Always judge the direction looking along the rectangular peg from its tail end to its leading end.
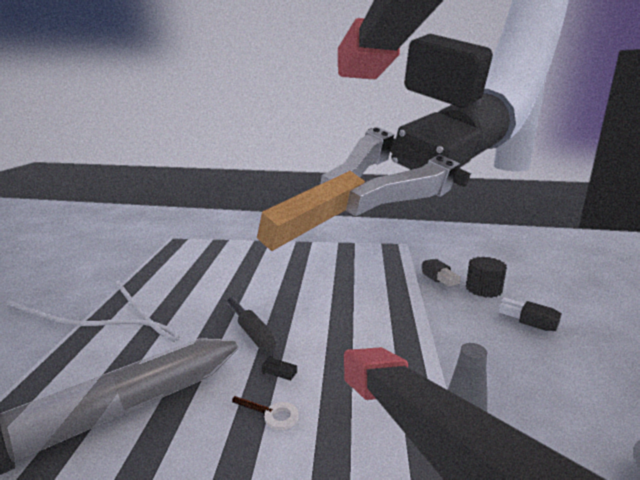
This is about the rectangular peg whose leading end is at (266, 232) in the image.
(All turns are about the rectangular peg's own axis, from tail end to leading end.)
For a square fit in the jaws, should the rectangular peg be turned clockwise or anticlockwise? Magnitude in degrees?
9 degrees clockwise

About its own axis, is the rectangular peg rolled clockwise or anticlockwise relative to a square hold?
Anticlockwise
